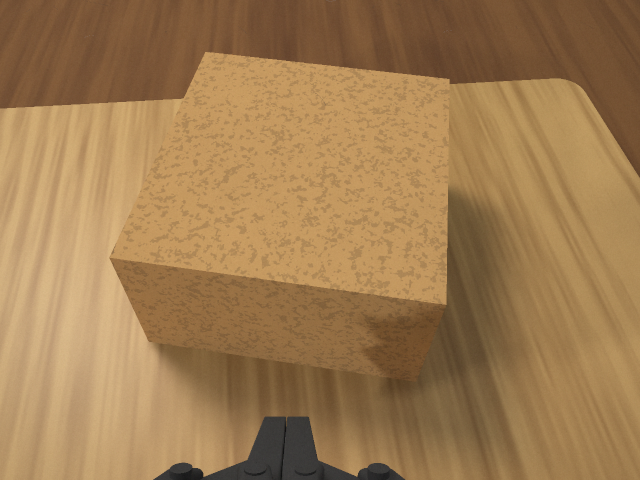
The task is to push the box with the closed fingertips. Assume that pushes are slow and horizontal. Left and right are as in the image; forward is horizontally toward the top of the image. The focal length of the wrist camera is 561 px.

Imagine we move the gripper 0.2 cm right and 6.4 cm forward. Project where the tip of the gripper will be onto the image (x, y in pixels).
(298, 260)

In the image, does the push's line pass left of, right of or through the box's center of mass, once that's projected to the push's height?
Through it

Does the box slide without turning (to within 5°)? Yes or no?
Yes
